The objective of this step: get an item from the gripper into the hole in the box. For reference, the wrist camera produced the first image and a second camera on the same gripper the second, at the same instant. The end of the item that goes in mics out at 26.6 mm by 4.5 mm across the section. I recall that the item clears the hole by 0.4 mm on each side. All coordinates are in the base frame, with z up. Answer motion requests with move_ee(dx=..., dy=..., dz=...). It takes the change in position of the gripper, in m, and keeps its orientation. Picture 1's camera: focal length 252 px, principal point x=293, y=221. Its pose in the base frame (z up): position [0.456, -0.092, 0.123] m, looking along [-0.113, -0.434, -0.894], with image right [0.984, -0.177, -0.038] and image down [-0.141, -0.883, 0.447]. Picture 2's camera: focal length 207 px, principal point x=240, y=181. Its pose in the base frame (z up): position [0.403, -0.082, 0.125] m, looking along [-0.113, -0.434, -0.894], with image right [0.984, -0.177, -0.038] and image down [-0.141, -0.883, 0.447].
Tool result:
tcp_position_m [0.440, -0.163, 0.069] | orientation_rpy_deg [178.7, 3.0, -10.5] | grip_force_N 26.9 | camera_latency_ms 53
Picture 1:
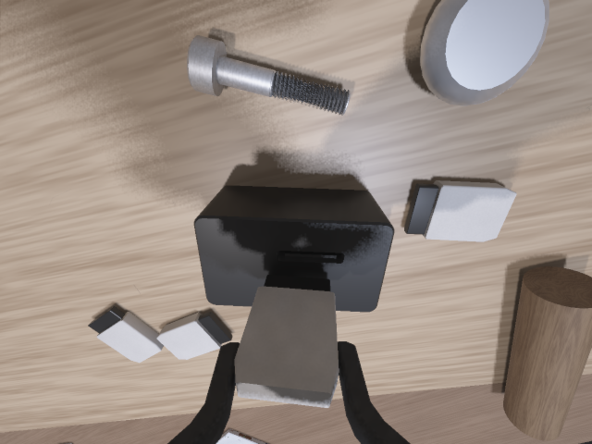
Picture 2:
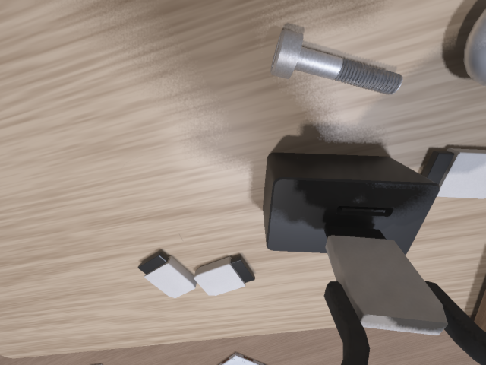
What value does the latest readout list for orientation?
[178.7, 3.0, -10.5]
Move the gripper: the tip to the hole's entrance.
move_ee(dx=0.007, dy=0.009, dz=-0.002)
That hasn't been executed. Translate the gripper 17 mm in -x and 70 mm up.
move_ee(dx=-0.017, dy=0.000, dz=0.070)
